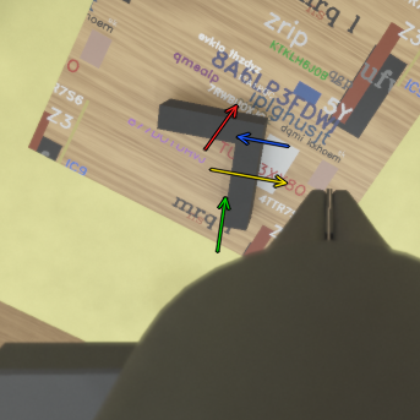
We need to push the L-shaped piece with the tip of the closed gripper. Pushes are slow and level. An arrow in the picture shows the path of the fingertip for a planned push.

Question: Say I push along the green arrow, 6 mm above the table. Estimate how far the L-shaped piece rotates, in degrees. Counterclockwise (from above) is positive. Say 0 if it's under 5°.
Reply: 0

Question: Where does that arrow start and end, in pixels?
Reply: From (217, 251) to (225, 198)
